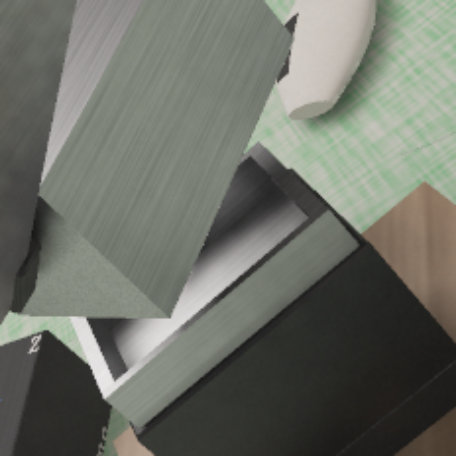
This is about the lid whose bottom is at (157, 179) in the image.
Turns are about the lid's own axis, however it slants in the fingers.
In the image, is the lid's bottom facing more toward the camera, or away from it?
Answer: away
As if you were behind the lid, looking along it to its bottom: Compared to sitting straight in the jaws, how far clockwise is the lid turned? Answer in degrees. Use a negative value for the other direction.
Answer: -5
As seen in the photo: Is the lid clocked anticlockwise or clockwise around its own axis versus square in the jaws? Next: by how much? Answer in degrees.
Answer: anticlockwise, 5°
